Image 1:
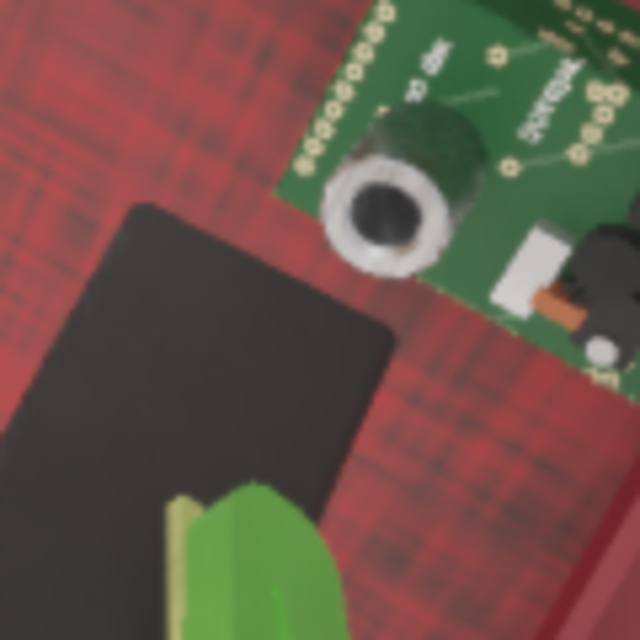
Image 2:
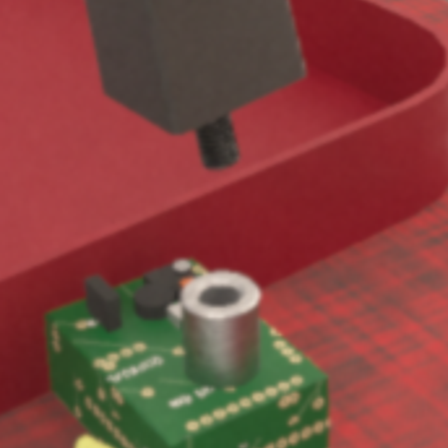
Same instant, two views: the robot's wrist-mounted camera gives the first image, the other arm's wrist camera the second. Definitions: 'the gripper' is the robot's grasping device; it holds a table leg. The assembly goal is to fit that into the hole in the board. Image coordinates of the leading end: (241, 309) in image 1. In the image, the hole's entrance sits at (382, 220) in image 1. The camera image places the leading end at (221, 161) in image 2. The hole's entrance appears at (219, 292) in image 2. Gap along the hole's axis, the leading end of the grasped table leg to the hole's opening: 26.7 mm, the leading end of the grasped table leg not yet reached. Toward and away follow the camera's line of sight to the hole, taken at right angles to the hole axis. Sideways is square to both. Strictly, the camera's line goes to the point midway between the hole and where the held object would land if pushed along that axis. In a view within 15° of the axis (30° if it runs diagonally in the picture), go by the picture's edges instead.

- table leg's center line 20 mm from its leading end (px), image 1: (185, 420)
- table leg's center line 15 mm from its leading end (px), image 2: (200, 70)
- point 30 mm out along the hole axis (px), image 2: (213, 123)
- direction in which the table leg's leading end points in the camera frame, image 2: [0.17, 0.90, 0.40]
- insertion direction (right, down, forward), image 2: [0.00, 0.92, 0.40]
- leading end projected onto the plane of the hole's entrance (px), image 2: (226, 313)
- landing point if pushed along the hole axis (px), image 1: (342, 174)
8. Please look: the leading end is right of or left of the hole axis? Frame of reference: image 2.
right
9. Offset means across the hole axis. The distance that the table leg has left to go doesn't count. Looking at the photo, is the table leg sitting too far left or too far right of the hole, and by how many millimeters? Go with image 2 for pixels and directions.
Too far right, 0.9 mm
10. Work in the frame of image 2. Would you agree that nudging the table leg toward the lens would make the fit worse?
Yes
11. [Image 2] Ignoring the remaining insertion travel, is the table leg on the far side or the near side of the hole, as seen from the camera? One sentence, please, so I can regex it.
It is on the near side.
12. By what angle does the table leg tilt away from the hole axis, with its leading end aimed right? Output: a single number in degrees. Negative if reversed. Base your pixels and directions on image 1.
-5
